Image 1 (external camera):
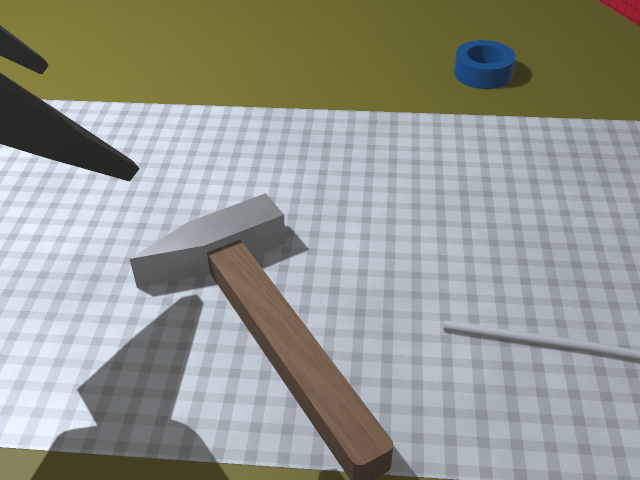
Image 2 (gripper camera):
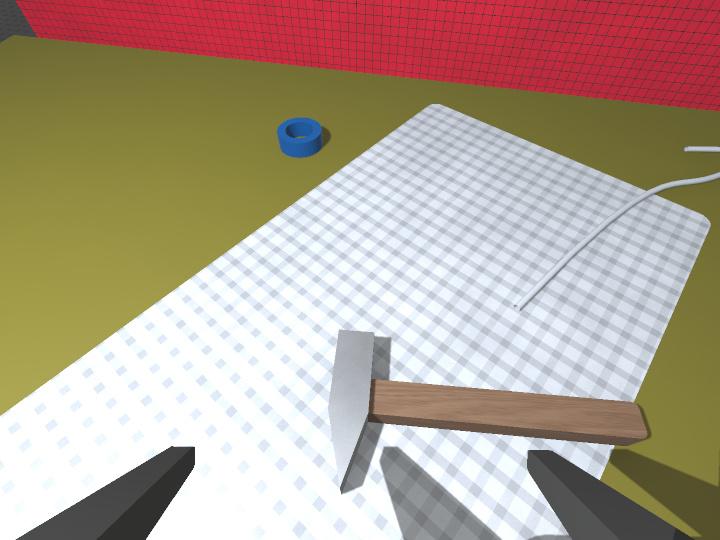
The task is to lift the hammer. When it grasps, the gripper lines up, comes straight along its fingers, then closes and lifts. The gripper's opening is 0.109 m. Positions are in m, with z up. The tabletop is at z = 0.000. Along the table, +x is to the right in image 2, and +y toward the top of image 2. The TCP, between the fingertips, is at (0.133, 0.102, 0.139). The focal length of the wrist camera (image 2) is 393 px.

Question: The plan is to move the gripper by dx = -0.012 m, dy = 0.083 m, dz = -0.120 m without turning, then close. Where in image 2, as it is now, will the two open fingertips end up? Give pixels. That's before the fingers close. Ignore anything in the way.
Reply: (264, 366) and (420, 368)

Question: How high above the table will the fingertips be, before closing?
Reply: 0.019 m

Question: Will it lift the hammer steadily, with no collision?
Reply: Yes
